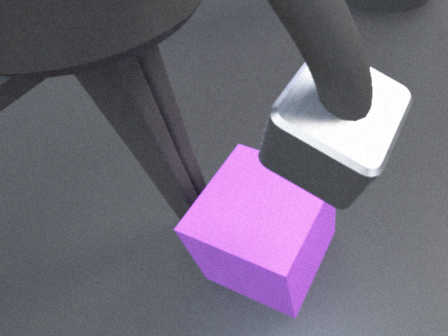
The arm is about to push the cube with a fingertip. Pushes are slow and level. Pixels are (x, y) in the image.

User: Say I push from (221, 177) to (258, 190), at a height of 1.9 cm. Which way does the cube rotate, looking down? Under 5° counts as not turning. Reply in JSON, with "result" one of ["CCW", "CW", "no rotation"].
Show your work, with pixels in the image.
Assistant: In the image, it goes mostly right.
The center of mass is at (266, 230). Projected to the push's height, it's at (268, 238).
The push's line passes above the center of mass.
Pushing right, above the center of mass, turns it clockwise.
Answer: {"result": "CW"}
